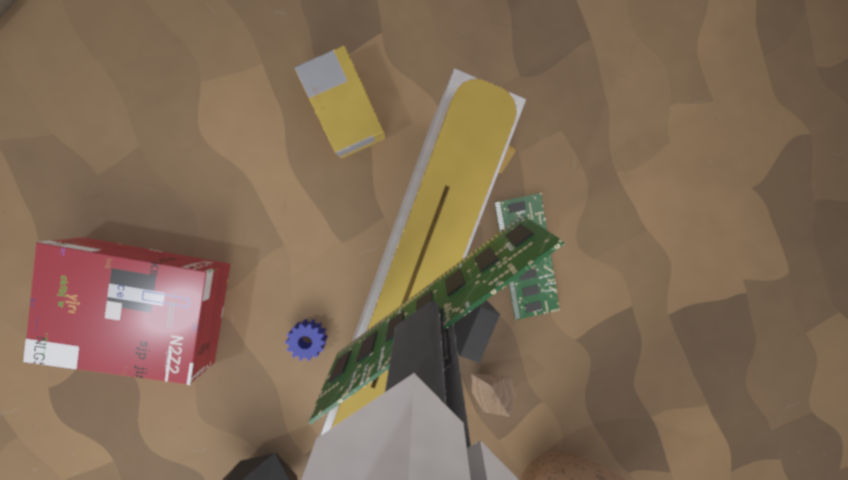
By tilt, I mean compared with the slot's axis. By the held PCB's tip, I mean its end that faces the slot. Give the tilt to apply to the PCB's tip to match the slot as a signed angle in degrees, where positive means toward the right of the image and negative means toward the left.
-5.0°
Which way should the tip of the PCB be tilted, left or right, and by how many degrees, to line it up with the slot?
Left, 5.0 degrees
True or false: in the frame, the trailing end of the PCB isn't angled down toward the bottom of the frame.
False
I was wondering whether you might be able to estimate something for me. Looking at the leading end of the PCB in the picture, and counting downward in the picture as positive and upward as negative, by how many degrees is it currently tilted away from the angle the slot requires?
-9.2°
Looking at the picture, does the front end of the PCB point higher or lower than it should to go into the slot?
higher
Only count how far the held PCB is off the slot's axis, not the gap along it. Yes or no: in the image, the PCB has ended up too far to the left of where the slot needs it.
No
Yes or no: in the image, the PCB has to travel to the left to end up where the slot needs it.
Yes
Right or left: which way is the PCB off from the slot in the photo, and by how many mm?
Right, 6 mm
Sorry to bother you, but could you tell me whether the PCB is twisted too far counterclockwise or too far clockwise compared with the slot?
Clockwise
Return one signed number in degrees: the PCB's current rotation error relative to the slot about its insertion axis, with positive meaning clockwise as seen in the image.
30.3
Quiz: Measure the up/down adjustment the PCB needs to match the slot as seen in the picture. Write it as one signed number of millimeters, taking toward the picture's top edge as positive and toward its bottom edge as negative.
-3 mm
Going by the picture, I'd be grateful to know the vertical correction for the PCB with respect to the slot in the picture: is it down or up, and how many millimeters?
Down, 3 mm
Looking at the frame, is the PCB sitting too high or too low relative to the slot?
Too high
